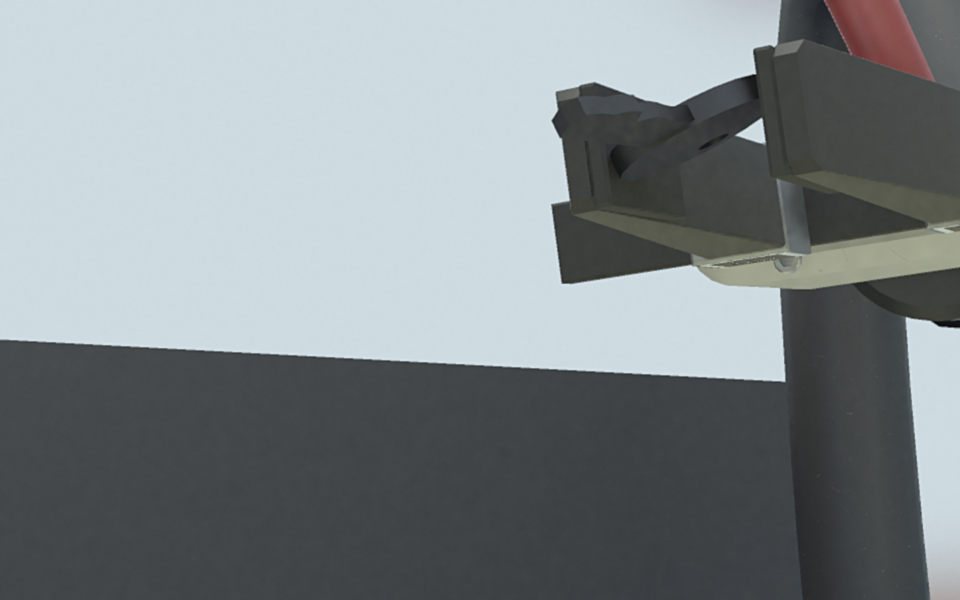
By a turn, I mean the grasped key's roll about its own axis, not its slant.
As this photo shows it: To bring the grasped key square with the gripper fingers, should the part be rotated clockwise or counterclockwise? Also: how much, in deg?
Clockwise, 19°
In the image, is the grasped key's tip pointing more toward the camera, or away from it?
Toward
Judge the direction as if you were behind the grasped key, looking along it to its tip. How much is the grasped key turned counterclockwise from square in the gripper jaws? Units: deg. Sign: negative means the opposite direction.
-19
